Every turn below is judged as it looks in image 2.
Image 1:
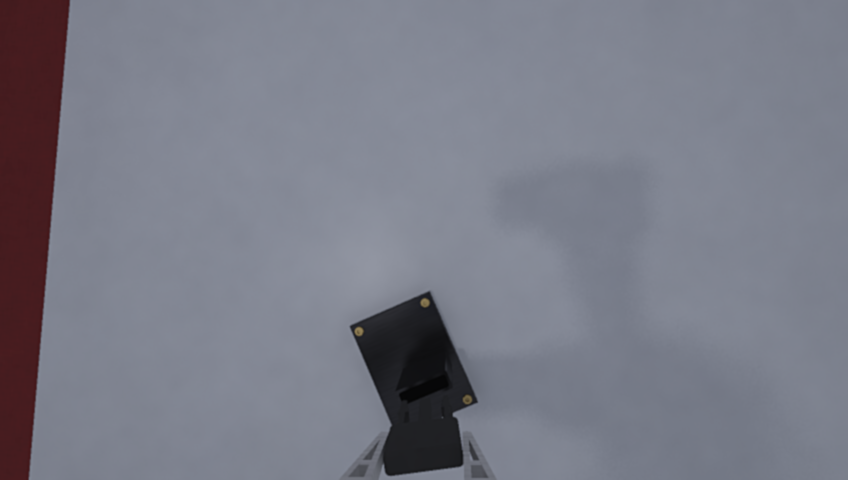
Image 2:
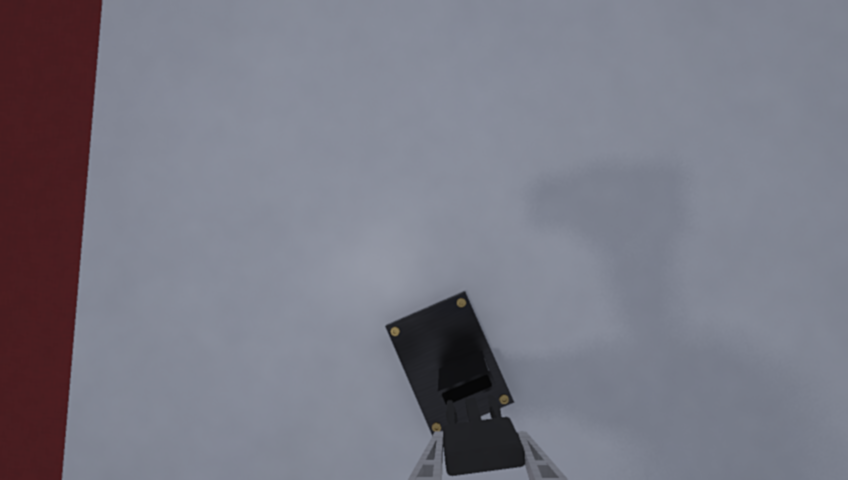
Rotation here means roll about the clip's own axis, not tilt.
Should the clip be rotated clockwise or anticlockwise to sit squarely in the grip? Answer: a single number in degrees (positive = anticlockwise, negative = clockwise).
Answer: -5

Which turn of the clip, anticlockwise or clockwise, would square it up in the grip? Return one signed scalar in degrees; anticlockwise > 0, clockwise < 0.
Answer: -5
